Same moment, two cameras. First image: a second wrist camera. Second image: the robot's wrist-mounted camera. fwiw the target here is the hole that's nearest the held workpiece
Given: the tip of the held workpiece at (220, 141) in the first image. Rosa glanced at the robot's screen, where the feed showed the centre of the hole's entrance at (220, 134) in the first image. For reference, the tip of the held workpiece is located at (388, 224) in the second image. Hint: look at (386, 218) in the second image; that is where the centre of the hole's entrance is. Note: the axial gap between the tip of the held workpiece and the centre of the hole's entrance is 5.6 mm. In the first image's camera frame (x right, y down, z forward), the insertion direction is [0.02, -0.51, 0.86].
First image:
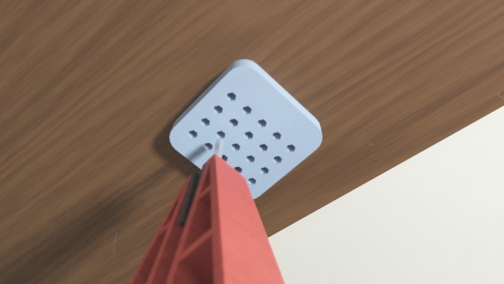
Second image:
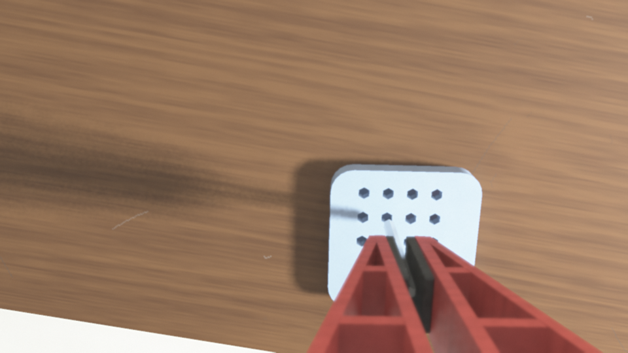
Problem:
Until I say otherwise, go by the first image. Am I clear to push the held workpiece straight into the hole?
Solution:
Yes. It's lined up and straight, so guide it straight in.
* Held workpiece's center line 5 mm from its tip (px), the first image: (218, 147)
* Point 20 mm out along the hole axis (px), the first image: (216, 160)
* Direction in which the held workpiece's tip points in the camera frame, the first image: [0.02, -0.51, 0.86]
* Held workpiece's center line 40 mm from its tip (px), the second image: (405, 278)
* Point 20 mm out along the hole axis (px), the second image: (393, 240)
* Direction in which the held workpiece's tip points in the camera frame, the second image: [0.02, -0.28, 0.96]
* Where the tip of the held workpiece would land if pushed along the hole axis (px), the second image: (386, 218)
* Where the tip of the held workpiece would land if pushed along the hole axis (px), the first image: (221, 135)
